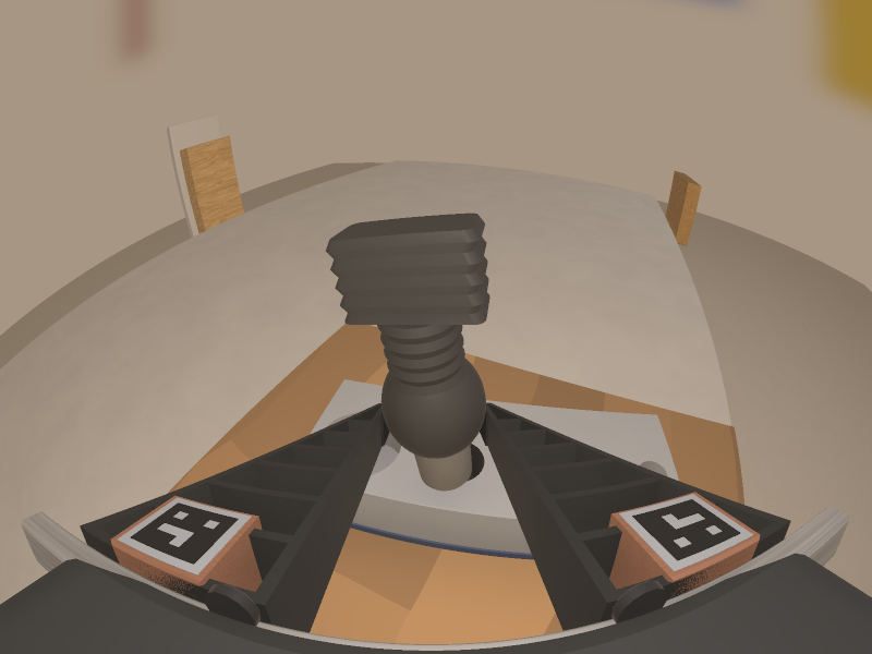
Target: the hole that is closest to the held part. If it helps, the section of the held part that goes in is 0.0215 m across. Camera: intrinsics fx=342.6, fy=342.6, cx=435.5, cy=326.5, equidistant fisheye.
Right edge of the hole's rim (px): (484, 461)
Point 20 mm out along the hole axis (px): (459, 431)
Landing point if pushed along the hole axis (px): (445, 482)
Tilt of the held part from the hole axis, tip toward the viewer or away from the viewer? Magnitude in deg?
Away, 0.7 degrees
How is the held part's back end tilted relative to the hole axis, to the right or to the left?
Left
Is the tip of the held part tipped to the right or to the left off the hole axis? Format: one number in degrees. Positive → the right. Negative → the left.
6.9
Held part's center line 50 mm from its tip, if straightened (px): (448, 377)
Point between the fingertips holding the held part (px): (434, 416)
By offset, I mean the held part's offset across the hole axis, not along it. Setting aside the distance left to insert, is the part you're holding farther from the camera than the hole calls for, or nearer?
Nearer
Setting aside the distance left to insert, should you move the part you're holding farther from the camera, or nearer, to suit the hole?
Farther
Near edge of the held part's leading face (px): (444, 490)
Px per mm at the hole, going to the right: 2.2
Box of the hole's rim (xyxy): [430, 440, 484, 482]
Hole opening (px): (457, 460)
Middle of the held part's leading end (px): (446, 470)
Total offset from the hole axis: 13.5 mm
